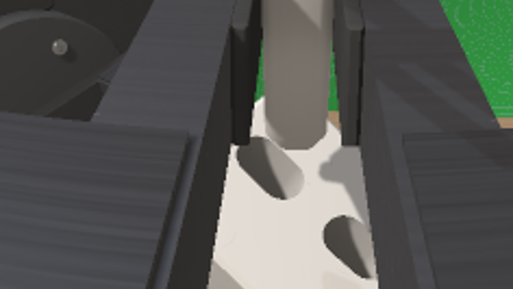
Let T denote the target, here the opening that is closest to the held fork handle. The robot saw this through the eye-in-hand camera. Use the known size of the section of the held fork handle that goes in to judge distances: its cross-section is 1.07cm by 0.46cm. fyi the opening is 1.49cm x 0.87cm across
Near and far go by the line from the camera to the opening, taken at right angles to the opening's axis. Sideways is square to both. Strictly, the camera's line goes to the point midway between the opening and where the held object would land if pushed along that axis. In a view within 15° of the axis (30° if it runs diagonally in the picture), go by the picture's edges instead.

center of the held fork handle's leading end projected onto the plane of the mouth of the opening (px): [278, 166]
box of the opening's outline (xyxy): [236, 136, 304, 199]
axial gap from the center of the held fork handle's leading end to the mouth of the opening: 12 mm
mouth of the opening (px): [270, 167]

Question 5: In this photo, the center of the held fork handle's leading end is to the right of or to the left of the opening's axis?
right

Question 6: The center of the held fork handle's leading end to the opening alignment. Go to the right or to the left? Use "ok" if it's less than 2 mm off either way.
ok
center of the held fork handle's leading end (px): [295, 143]
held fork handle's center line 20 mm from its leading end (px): [296, 70]

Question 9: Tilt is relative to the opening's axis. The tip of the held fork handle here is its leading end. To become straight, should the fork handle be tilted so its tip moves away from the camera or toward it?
It should be tilted so its tip moves away from the camera.

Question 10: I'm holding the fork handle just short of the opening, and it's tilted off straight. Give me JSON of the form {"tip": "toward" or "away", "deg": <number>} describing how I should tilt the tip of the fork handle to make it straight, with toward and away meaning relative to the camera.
{"tip": "away", "deg": 5.5}

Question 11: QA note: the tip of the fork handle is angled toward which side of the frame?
Right

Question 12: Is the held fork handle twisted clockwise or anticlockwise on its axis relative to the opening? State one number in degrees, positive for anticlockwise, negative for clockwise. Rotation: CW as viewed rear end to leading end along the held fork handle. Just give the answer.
40.0

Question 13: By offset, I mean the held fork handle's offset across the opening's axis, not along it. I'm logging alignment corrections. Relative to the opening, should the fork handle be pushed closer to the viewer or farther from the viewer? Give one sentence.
It should be pushed closer to the viewer.
